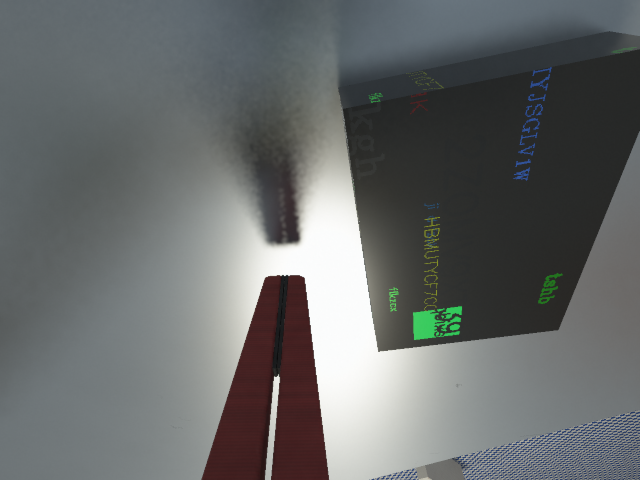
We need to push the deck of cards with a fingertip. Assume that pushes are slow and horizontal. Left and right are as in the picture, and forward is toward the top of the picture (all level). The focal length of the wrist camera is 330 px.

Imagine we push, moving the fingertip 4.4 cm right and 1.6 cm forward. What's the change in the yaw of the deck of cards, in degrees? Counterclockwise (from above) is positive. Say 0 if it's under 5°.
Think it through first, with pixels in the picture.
The push goes from [285, 279] to [437, 238].
In the picture, it goes mostly right.
The center of mass is at [466, 229].
The push's line passes through the center of mass.
Pushing right, through the center of mass, slides it with almost no turn.
Answer: 0
